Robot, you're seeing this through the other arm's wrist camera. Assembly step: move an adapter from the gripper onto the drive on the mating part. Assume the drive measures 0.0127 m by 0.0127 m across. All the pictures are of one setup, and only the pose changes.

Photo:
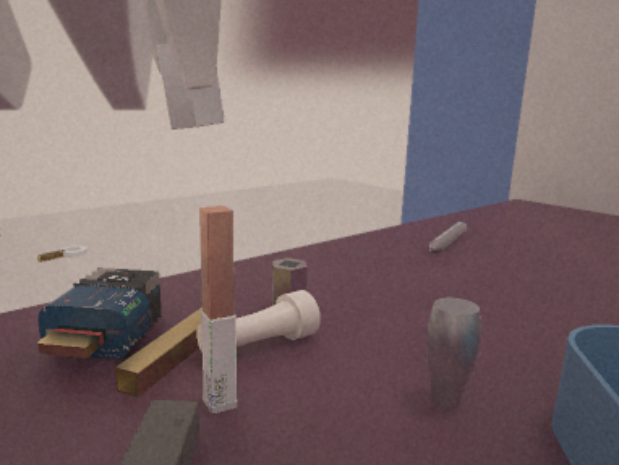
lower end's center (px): (198, 125)

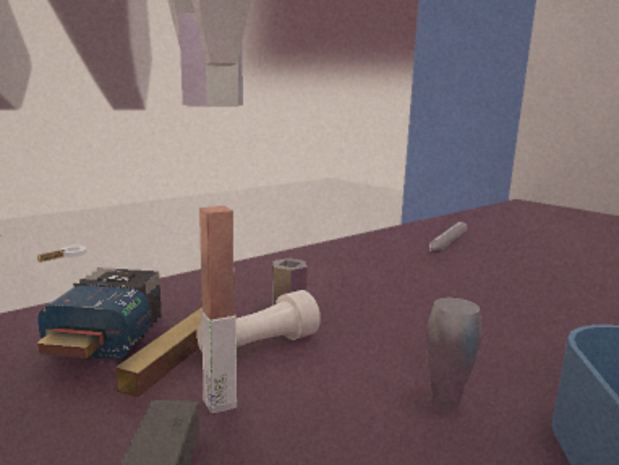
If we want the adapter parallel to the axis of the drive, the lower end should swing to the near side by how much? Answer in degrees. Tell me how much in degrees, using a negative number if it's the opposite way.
0
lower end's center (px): (213, 105)

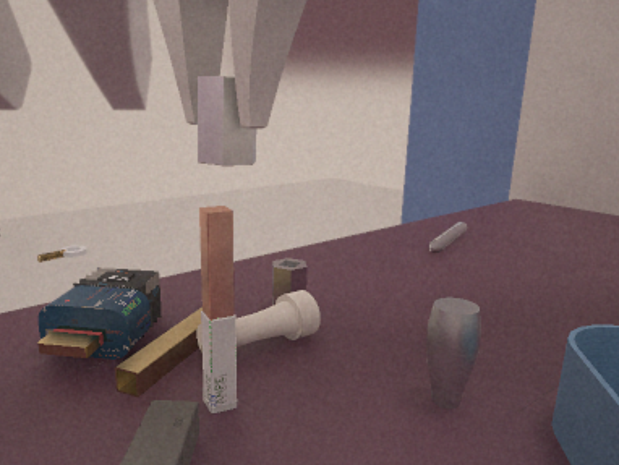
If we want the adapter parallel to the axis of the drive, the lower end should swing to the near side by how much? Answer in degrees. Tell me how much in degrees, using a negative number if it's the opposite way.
-2
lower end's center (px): (227, 162)

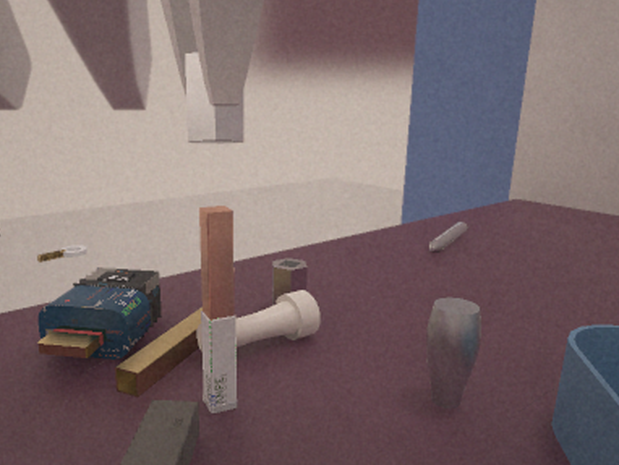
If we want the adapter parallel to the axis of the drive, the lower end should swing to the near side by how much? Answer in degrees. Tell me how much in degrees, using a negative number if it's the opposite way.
-8
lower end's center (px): (216, 142)

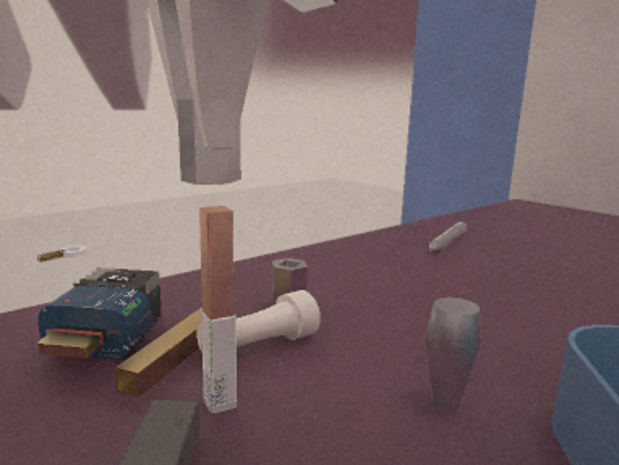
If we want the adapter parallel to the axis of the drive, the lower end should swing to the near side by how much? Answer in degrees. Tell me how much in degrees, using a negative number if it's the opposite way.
0
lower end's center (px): (211, 180)

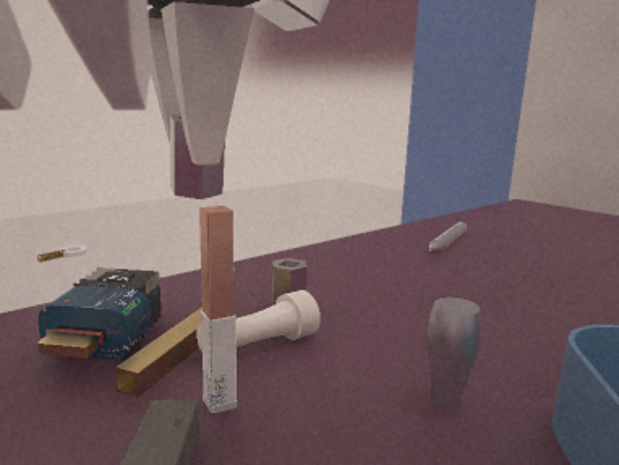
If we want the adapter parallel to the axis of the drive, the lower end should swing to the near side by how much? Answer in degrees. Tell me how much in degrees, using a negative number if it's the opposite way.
9
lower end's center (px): (196, 190)

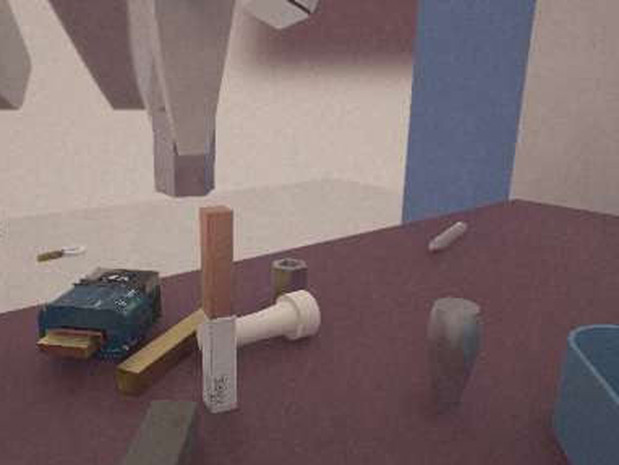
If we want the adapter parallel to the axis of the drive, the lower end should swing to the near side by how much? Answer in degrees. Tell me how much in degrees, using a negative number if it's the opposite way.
5
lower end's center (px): (185, 189)

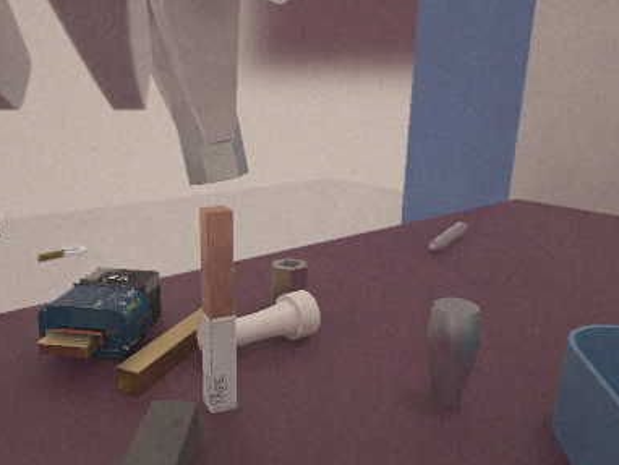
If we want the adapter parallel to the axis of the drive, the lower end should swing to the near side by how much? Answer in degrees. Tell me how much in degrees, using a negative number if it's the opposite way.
-4
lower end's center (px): (219, 179)
